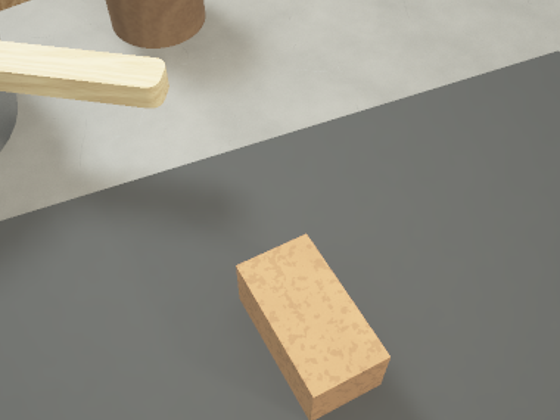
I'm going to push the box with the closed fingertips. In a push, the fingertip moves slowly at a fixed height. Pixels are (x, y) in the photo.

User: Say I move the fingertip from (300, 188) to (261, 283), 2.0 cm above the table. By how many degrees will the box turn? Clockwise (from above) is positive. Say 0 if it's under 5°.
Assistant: -20
